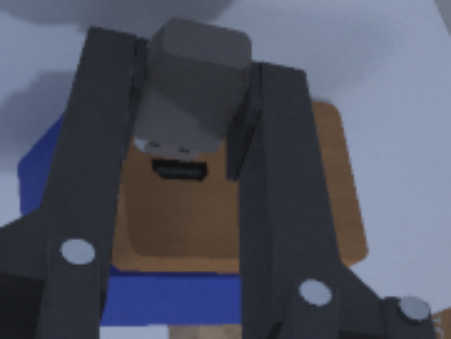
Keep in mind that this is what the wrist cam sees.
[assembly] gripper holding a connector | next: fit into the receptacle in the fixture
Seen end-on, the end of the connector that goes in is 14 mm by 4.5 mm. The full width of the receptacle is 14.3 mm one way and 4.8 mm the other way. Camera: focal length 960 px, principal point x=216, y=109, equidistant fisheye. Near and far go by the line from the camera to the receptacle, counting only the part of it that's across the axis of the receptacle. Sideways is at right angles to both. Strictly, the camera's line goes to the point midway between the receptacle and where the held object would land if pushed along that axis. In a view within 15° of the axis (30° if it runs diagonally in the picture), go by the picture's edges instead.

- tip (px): x=166, y=148
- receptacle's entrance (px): x=180, y=170
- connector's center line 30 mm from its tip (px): x=197, y=68
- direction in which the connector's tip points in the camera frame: [-0.23, 0.51, 0.83]
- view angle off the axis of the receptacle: 37°
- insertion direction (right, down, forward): [-0.51, 0.42, 0.75]
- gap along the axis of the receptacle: 9.6 mm
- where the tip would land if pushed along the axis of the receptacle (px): x=146, y=165
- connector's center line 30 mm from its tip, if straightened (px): x=243, y=85
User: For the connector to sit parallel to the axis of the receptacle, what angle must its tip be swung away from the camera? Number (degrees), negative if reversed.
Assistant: -10
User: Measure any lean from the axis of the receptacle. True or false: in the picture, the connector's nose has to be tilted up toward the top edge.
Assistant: True
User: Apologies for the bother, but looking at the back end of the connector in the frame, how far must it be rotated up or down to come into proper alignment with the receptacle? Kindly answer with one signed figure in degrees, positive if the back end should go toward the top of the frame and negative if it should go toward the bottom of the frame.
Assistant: -14°
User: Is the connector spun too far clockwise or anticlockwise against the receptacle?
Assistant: clockwise
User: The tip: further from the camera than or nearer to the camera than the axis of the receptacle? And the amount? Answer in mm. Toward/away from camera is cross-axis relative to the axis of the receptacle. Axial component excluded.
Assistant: nearer, 6.6 mm
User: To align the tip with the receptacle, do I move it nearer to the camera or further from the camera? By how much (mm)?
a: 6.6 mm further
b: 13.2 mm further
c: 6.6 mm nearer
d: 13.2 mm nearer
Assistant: a
